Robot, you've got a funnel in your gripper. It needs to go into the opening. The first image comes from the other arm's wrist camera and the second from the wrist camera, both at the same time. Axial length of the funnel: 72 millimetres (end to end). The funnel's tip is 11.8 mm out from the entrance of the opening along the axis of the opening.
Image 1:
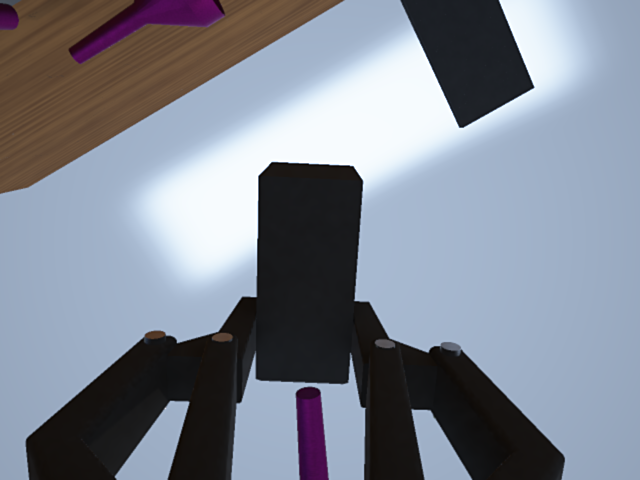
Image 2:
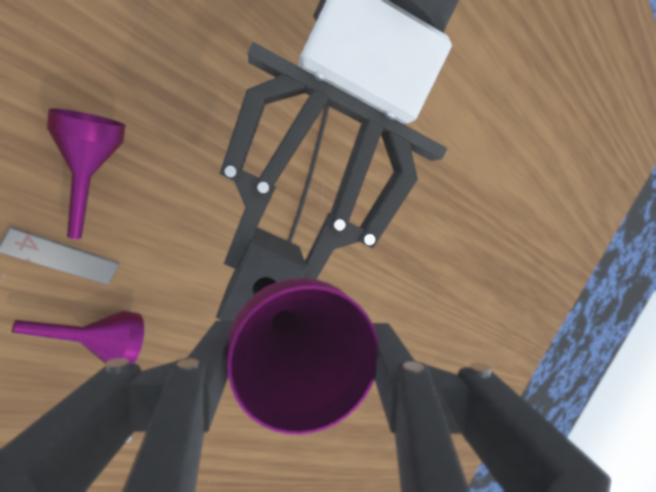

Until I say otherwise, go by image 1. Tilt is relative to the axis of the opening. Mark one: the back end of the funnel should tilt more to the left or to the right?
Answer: left
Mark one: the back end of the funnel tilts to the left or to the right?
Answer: right
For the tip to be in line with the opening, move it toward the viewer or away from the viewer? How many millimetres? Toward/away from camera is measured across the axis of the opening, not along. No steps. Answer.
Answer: Away, 1.2 mm
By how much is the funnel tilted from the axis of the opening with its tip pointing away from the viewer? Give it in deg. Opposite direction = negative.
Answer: 5
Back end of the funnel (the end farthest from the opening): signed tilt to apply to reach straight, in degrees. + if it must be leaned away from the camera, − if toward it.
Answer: 5°
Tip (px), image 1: (308, 392)
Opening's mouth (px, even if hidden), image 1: (306, 358)
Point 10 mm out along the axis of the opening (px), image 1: (305, 385)
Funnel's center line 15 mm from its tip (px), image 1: (311, 435)
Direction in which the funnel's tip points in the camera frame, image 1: [-0.06, -0.98, -0.18]
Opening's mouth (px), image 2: (265, 289)
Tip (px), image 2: (269, 295)
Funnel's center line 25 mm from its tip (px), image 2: (278, 312)
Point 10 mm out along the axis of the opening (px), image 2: (265, 296)
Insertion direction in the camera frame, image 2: [-0.12, -0.17, 0.98]
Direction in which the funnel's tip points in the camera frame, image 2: [-0.25, -0.13, 0.96]
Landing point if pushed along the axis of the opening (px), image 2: (269, 288)
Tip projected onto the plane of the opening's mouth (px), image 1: (309, 360)
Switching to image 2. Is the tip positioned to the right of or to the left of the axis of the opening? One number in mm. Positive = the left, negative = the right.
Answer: -1.5
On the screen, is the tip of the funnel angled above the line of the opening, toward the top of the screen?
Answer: No
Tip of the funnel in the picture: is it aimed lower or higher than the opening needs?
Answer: lower
